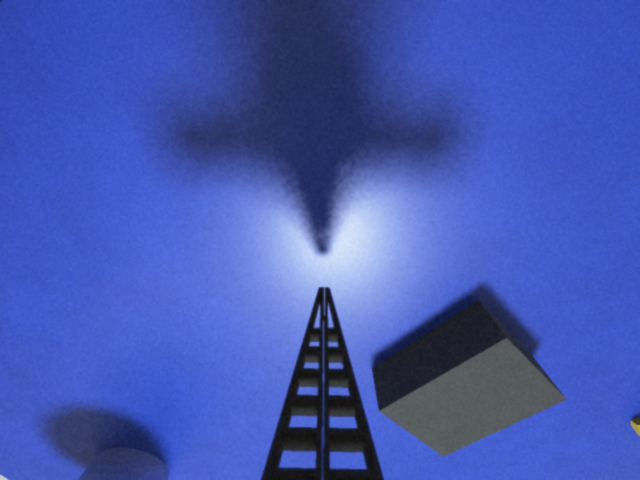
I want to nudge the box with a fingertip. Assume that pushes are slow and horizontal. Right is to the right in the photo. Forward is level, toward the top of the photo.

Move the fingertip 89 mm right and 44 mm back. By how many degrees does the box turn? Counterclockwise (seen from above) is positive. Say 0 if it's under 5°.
-19

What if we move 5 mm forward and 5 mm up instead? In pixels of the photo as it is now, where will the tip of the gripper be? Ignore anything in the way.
[323, 289]

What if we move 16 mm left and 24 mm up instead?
[285, 325]

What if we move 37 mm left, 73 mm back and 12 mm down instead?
[264, 373]
